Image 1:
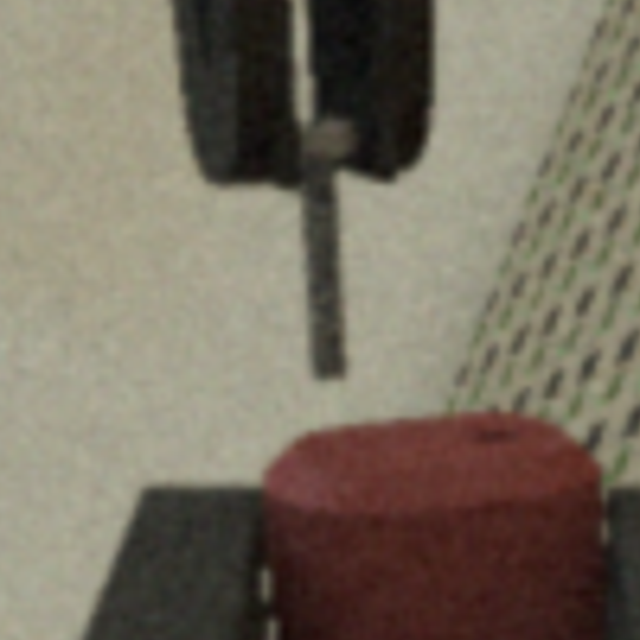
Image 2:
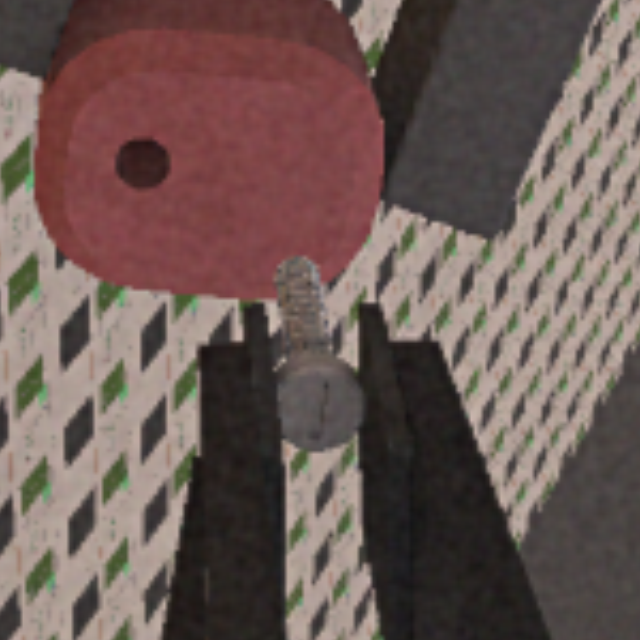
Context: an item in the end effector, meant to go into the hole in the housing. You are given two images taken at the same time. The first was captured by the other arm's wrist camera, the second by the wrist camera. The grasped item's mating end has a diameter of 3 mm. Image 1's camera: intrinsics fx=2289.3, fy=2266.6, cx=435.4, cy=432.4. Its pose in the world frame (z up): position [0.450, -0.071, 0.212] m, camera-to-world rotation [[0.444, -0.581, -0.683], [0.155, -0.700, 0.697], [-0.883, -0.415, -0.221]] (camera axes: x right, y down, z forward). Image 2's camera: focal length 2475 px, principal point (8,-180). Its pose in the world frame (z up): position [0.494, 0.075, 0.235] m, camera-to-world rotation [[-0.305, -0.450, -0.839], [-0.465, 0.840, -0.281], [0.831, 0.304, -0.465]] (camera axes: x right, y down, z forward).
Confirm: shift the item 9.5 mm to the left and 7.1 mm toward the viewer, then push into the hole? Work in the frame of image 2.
Yes. It's already straight, so go ahead.
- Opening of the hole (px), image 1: (494,436)
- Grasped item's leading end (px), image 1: (328,377)
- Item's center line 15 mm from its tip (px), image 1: (317,171)
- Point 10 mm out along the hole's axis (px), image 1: (489,299)
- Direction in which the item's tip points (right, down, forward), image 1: [0.04, 0.97, 0.24]
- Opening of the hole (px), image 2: (142,163)
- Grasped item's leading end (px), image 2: (297,275)
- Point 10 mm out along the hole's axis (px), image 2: (144,225)
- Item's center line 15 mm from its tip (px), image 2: (313,383)
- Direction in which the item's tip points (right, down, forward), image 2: [0.04, -0.26, 0.96]
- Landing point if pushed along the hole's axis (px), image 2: (292,247)
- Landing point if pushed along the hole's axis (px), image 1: (332,436)
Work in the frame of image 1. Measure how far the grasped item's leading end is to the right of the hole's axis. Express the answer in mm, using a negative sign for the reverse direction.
-11.6
